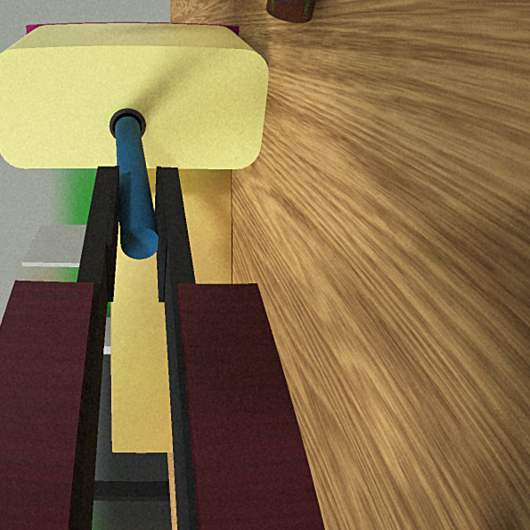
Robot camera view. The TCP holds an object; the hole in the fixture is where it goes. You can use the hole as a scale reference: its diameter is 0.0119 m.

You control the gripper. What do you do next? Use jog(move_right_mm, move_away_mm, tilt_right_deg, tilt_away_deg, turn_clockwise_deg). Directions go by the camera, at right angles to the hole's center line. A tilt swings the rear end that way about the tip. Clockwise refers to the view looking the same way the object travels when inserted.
jog(0.0, 0.8, -4, 0, 0)
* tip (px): [127, 127]
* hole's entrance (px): [127, 126]
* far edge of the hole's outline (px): [126, 140]
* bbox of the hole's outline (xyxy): [113, 113, 142, 140]
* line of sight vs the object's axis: 20°
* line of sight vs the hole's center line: 20°
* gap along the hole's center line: 3.5 mm
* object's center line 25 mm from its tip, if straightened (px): [125, 152]
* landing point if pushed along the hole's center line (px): [127, 124]
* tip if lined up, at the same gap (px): [127, 129]
